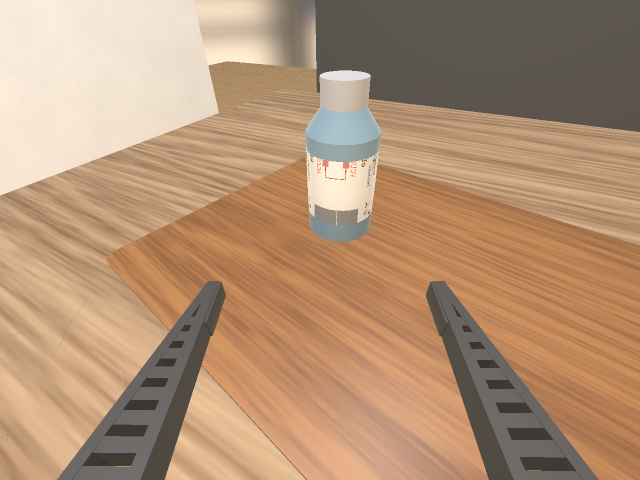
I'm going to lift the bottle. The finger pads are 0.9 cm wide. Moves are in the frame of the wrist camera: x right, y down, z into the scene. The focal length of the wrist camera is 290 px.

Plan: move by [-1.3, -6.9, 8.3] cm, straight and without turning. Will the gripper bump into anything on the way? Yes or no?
Yes

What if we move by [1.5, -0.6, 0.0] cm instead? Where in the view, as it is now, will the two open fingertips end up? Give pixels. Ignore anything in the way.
[261, 273] and [465, 273]

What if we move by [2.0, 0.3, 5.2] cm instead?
[288, 278] and [429, 277]
